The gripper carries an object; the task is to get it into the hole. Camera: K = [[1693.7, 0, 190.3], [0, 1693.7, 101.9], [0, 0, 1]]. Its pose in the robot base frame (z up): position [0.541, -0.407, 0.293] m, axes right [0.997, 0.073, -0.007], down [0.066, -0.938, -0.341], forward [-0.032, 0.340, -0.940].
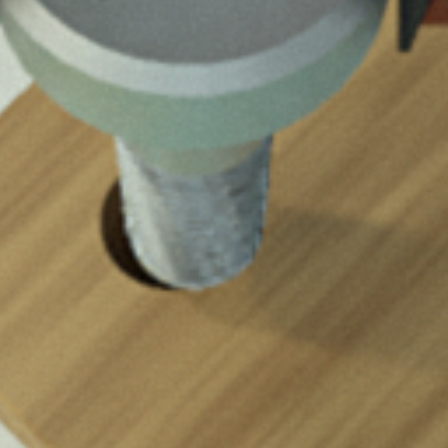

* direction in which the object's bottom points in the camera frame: [0.01, 0.34, 0.94]
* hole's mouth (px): [169, 221]
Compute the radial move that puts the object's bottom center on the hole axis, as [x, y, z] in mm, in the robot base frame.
[-3.6, 3.8, 0.0]
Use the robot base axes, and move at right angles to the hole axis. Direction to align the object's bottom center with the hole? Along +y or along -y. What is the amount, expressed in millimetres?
3.8 mm +y
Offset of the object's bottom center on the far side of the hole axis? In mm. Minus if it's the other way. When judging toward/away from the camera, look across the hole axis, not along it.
-4.2
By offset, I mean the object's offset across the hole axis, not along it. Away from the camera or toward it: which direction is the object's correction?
Away from the camera.
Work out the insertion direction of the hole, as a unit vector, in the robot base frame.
[0.00, 0.00, -1.00]
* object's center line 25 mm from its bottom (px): [194, 159]
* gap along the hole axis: 12.5 mm
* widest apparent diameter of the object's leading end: 124 px
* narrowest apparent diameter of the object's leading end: 119 px
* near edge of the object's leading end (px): [198, 286]
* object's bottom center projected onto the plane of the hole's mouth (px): [195, 253]
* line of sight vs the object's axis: 16 degrees
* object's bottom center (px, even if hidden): [195, 225]
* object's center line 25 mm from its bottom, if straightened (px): [194, 159]
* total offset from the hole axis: 5.2 mm
